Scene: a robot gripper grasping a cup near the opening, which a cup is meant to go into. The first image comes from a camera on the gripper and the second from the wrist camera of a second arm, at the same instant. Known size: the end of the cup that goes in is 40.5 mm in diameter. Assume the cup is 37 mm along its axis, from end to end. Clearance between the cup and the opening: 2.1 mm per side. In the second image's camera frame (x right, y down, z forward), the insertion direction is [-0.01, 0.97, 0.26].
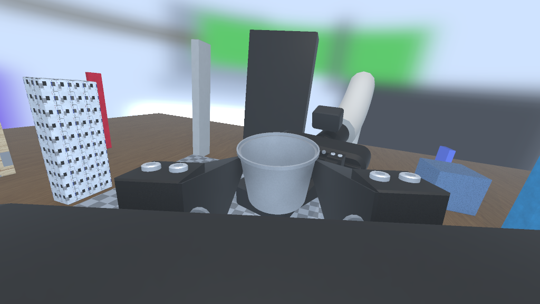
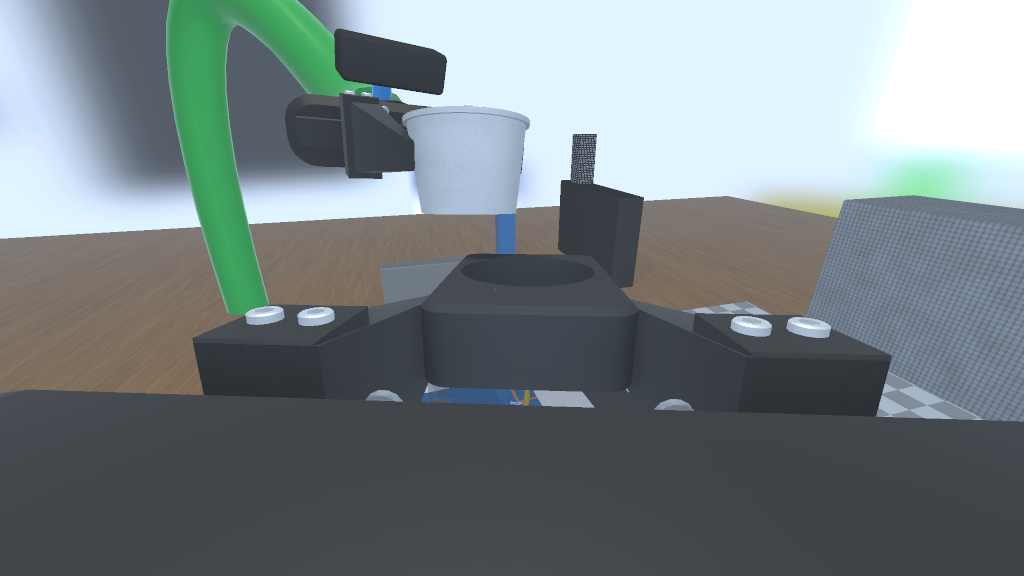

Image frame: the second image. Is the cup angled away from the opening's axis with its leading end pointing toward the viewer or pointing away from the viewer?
toward

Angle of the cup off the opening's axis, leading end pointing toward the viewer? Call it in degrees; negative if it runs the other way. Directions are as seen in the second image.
+2

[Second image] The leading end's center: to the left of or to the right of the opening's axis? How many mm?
22.0 mm left

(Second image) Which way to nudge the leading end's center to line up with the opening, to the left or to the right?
right

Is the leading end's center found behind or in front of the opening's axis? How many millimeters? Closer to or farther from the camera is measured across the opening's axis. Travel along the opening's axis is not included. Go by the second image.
42.8 mm behind
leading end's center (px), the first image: [276, 194]
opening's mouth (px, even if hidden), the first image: [275, 177]
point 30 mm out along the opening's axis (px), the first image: [276, 149]
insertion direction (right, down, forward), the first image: [-0.02, 0.92, 0.40]
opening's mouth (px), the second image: [527, 269]
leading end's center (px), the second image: [469, 213]
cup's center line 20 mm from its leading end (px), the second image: [468, 165]
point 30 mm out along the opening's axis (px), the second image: [529, 177]
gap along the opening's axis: 15.8 mm
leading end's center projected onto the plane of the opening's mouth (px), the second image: [470, 249]
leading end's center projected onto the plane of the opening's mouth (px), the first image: [276, 211]
